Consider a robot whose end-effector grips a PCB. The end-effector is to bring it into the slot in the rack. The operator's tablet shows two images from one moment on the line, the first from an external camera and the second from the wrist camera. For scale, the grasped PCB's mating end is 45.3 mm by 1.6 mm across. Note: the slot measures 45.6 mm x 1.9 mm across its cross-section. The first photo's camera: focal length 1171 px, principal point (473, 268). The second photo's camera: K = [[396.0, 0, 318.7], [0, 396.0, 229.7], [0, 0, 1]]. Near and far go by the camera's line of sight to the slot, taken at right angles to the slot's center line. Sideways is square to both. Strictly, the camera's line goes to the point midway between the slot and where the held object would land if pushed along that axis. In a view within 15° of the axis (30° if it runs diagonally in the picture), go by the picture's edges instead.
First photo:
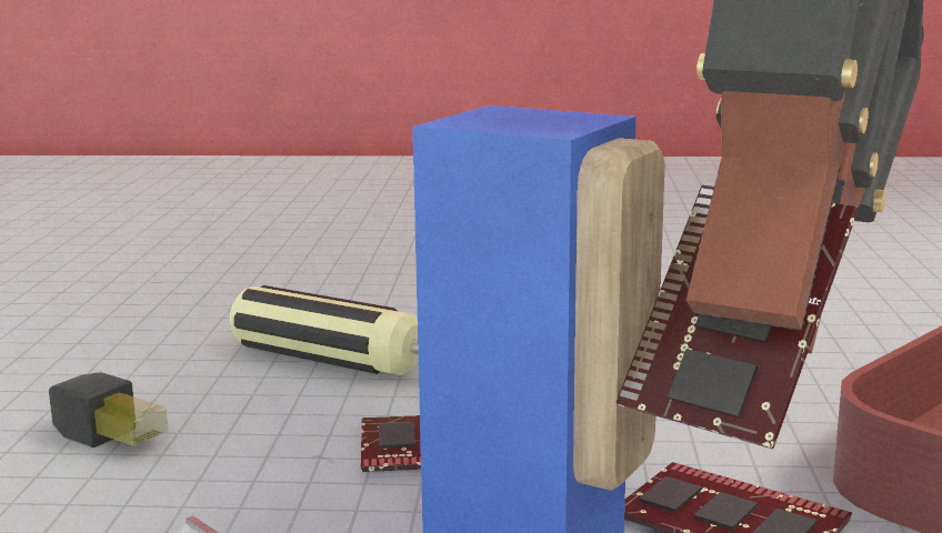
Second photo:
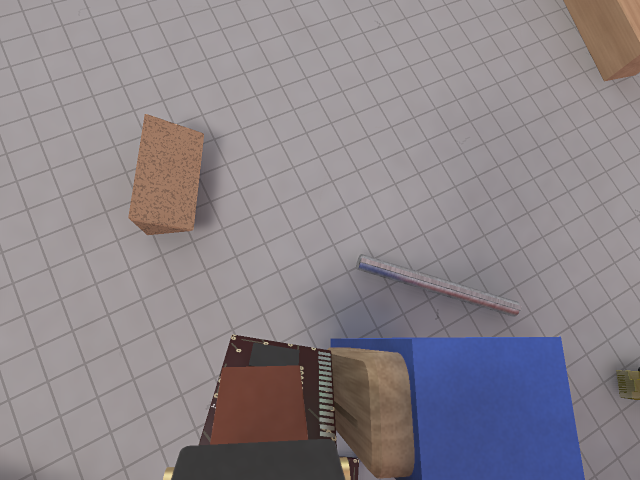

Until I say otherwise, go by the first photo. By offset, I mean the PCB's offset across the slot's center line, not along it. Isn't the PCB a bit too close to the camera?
Yes
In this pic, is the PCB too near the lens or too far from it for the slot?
Too near
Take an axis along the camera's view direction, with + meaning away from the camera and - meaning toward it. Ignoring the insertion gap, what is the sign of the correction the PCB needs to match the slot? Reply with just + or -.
+
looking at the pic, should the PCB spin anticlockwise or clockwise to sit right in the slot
anticlockwise
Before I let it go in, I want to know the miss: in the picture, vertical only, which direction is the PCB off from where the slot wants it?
Up
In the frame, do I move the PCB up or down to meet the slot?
down
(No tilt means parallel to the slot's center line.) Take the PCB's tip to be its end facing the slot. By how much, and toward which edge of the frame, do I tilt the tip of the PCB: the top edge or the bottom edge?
3.1° toward the bottom edge
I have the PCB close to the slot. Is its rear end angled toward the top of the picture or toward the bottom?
Bottom
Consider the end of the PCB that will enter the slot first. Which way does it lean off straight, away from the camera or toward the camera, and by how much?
Away from the camera, 9.4°
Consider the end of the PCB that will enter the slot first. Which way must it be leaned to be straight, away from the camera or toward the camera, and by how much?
Toward the camera, 9.4°
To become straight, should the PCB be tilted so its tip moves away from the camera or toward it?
It should be tilted so its tip moves toward the camera.
